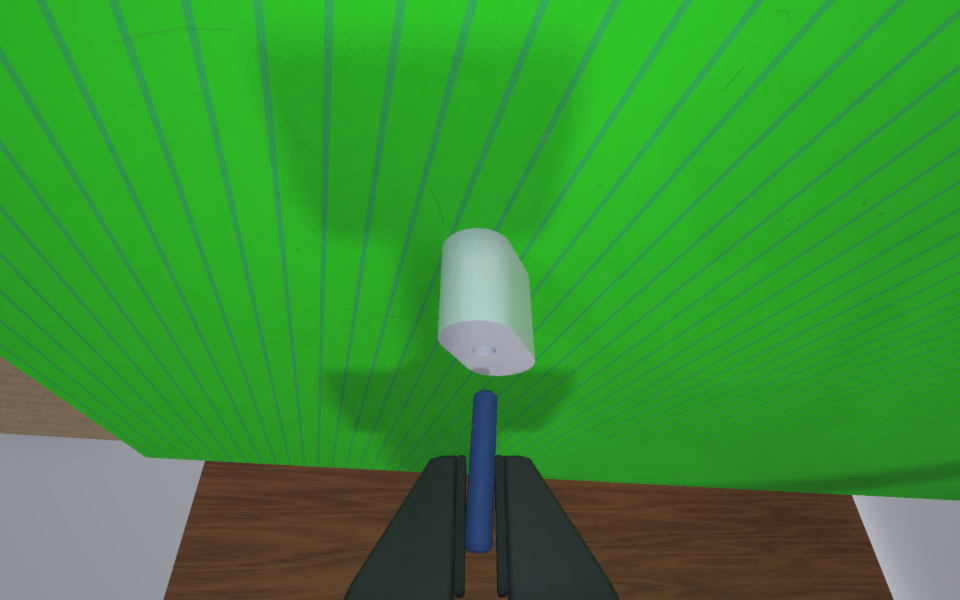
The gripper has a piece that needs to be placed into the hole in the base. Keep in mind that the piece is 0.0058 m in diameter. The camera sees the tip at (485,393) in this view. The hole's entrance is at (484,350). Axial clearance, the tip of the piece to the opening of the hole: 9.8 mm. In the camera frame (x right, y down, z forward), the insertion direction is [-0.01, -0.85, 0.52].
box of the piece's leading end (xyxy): [477, 389, 493, 396]
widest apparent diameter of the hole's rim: 24 px
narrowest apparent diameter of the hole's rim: 10 px
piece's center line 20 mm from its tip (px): (481,479)
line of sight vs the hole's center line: 65 degrees
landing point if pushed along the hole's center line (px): (485,355)
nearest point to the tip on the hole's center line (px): (484,388)

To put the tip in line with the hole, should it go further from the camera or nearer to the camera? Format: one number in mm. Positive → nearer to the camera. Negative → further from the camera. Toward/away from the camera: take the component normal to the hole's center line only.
2.8

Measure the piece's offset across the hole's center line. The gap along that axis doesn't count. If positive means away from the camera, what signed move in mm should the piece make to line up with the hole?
-2.8 mm

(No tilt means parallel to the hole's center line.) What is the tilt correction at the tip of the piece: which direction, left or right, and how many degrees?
Left, 3°

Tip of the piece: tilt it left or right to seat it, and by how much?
Left by 3°

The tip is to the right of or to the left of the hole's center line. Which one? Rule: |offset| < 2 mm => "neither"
neither

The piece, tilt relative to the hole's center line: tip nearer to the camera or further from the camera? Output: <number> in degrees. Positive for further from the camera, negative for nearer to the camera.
5

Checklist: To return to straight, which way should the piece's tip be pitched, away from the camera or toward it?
The tip should be pitched 5° toward the camera.
